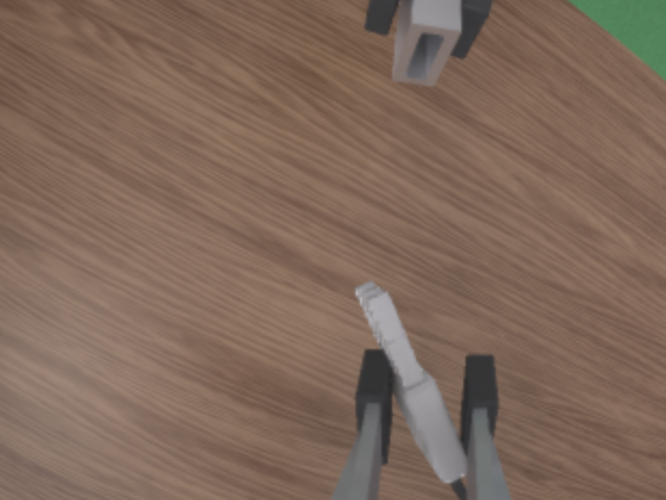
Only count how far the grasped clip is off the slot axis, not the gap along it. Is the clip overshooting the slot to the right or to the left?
left

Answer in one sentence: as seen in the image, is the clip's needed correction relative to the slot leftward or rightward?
Its needed correction is rightward.

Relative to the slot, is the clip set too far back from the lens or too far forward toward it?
Too far back from the lens, 6.2 mm.

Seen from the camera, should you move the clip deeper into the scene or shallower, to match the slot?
Shallower

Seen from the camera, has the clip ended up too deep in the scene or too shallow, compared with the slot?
Too deep

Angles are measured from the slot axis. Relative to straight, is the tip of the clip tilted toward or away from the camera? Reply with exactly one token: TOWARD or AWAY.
TOWARD

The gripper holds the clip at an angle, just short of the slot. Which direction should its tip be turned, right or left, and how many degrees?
Right, 25.4 degrees

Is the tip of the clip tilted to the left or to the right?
The tip is tilted to the left.

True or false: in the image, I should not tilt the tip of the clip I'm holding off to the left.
True
